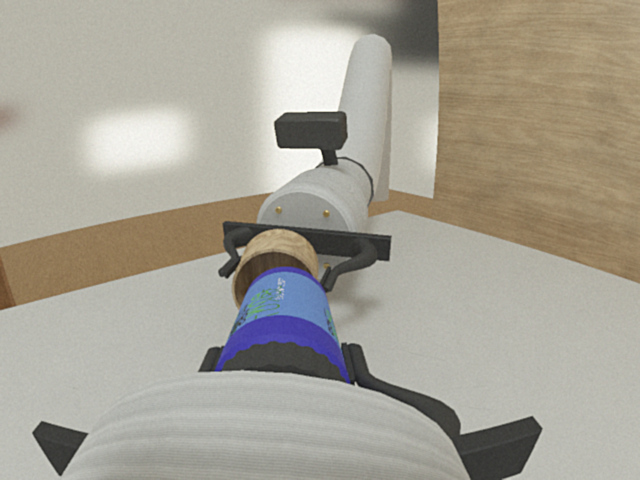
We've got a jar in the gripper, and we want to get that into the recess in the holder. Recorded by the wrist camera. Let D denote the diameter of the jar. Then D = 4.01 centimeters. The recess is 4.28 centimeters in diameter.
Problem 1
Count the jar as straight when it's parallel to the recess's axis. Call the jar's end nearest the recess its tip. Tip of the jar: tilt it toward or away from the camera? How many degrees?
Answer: Toward, 4°

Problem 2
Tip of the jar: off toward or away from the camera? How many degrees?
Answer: Away, 4°

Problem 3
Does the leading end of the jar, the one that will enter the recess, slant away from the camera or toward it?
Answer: away

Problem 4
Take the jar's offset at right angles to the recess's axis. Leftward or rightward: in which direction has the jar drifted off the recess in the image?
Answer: Rightward

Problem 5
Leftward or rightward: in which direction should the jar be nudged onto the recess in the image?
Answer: Leftward

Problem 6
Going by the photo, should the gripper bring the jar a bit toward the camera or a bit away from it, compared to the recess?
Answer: A bit toward the camera, 2 mm.

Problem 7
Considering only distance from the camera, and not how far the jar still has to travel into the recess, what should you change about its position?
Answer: Move it closer to the camera

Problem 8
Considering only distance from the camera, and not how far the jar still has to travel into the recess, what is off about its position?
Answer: It is too far from the camera
